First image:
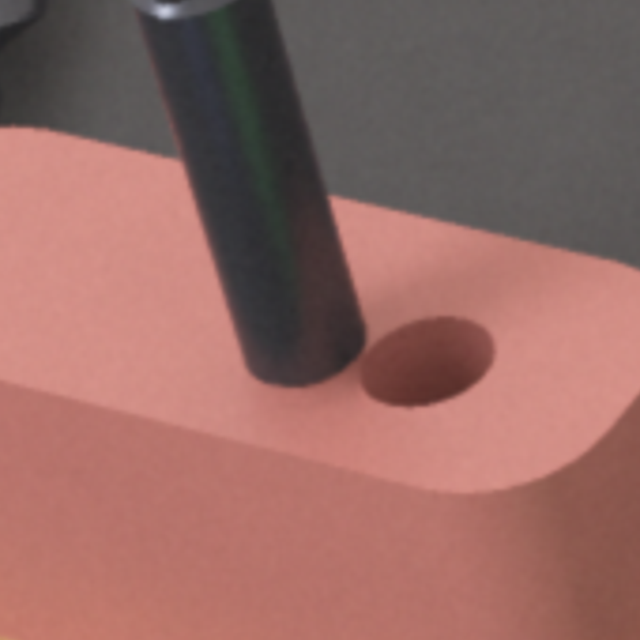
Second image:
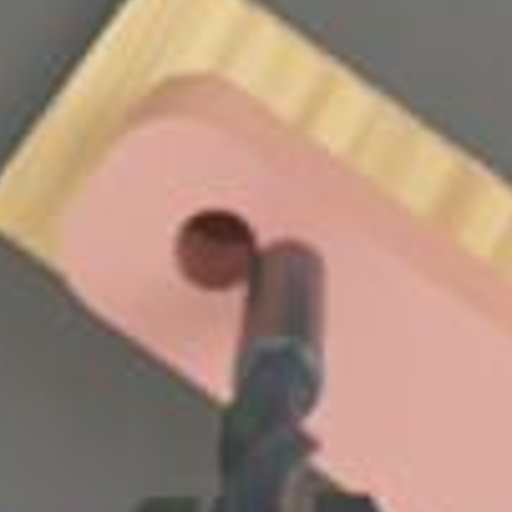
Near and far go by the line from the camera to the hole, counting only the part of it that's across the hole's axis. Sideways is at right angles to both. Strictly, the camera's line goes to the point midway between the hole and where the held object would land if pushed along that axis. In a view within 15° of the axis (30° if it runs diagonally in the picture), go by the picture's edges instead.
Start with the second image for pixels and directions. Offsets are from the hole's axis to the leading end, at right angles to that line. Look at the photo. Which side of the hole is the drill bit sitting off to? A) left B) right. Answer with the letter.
B

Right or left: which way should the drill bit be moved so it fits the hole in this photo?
left

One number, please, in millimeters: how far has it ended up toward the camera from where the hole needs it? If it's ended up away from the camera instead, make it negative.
-1.3 mm
